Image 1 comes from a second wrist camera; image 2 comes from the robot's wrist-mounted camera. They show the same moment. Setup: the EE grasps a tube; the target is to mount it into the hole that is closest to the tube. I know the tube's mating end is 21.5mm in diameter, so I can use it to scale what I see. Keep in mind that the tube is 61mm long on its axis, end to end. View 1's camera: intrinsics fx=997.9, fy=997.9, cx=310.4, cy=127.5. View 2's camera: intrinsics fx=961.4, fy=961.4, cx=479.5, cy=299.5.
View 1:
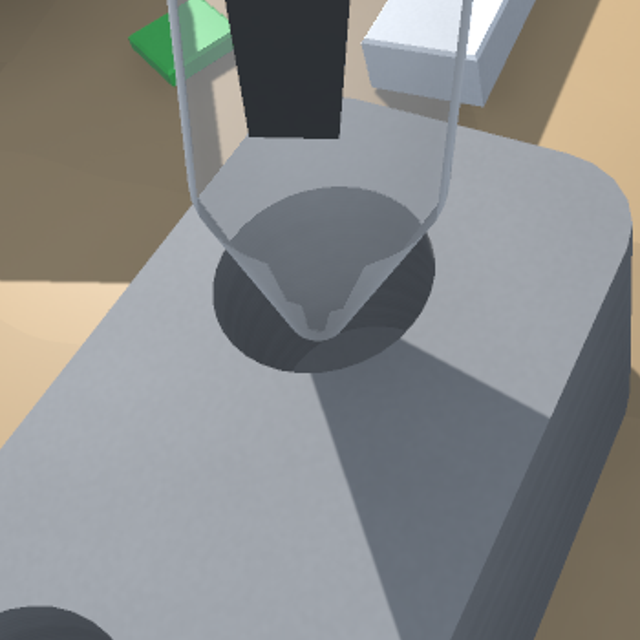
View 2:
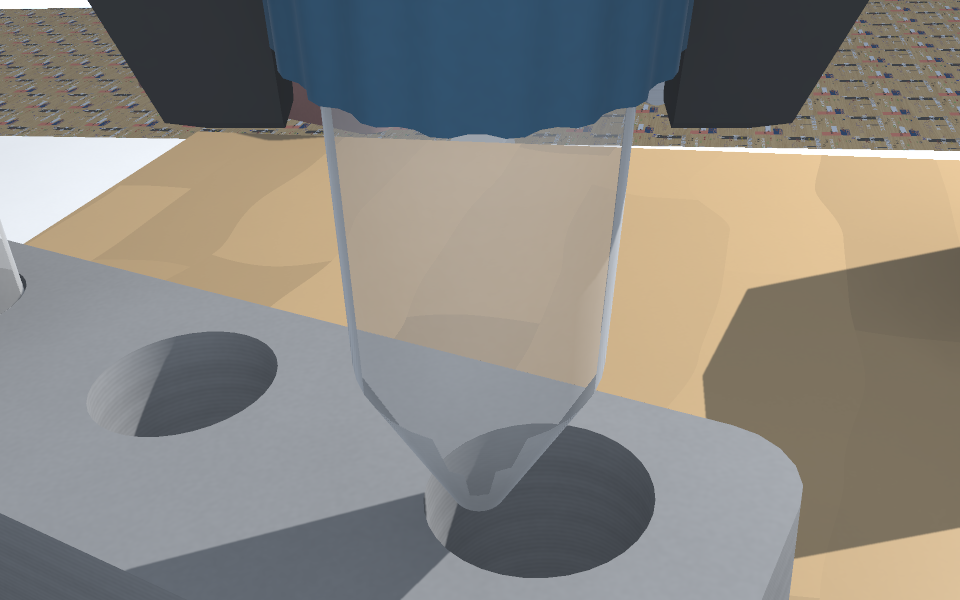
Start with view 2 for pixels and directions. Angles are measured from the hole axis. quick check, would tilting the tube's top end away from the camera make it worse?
no

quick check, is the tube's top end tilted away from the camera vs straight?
no

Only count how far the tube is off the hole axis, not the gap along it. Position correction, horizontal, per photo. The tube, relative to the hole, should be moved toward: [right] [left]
Right

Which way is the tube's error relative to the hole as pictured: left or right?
Left

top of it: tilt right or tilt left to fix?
left

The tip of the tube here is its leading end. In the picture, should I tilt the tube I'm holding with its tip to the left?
No

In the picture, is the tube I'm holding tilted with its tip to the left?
Yes
